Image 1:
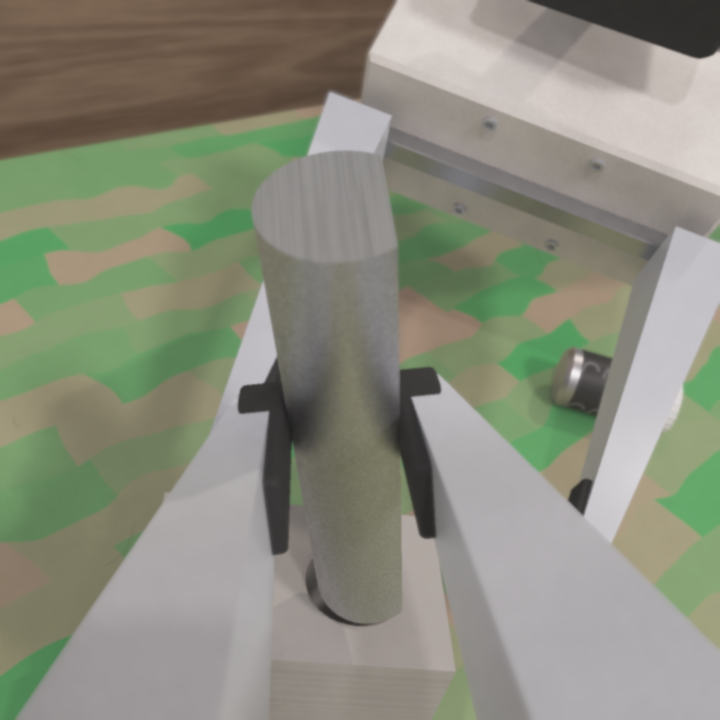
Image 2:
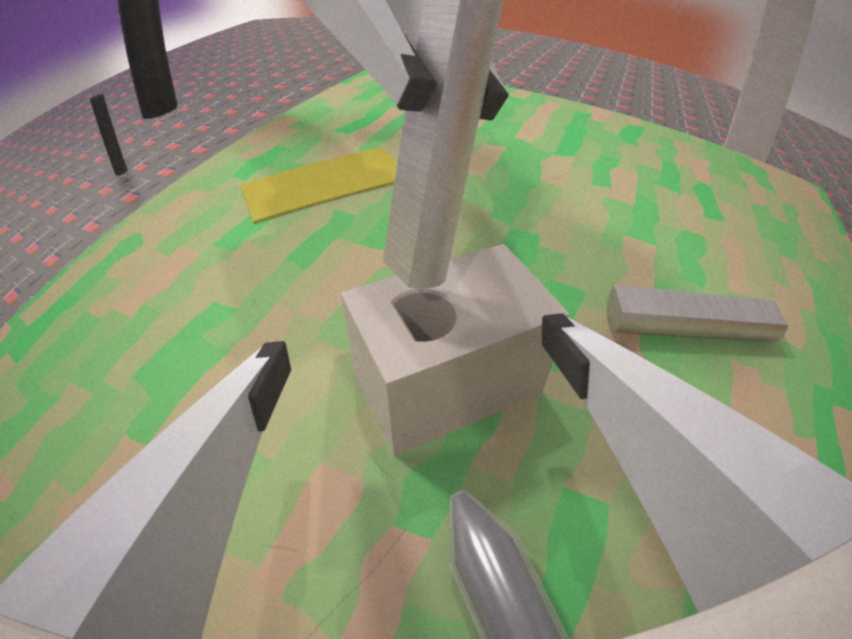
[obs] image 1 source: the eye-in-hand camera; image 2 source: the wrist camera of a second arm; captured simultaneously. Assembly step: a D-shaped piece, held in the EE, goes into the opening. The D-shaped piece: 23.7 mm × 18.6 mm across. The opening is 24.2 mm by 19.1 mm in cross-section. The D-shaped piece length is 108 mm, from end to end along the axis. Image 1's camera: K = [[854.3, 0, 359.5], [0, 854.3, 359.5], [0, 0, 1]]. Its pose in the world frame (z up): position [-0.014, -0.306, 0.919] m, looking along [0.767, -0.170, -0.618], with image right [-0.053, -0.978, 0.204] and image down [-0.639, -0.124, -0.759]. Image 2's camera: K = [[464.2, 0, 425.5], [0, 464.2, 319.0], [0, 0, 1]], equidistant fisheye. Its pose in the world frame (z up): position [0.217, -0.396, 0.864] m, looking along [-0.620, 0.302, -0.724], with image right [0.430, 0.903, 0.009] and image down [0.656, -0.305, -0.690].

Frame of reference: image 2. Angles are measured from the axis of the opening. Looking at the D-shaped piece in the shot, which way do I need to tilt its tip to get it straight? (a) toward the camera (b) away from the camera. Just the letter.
b
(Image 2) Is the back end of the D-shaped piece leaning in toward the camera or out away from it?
away
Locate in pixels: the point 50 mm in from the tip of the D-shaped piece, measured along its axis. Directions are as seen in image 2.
(437, 127)
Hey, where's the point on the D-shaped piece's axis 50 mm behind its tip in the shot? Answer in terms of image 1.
(358, 450)
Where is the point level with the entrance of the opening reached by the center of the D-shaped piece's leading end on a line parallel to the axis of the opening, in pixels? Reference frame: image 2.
(412, 300)
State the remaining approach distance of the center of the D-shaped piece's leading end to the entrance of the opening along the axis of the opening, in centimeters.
1.34 cm
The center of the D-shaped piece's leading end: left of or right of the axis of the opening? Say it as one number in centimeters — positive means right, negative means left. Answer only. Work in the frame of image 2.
-0.34
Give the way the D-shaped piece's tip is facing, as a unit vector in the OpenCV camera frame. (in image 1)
[0.04, 0.65, 0.76]
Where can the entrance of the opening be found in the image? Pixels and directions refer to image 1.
(354, 580)
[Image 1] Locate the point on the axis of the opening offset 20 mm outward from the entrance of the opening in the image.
(371, 529)
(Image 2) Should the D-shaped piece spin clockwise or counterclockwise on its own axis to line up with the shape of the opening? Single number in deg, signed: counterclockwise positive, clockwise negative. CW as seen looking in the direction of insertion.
-3.1
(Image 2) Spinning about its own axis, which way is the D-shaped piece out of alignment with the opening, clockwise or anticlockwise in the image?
It's out anticlockwise.
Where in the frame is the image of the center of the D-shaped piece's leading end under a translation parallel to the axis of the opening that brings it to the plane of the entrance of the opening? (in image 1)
(356, 608)
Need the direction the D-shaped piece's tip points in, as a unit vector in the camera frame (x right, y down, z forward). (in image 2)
[-0.17, 0.84, 0.51]
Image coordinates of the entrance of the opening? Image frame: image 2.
(422, 313)
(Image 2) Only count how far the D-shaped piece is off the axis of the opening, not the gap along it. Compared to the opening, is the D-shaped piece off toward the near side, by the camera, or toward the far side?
Toward the far side, 7.1 mm.
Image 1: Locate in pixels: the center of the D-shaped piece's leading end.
(368, 574)
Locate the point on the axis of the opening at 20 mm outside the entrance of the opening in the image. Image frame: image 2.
(422, 270)
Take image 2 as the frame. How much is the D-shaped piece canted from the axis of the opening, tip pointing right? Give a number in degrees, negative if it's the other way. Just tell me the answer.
-9.3
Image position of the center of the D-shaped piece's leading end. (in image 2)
(412, 271)
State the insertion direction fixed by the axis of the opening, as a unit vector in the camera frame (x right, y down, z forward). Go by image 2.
[-0.01, 0.69, 0.72]
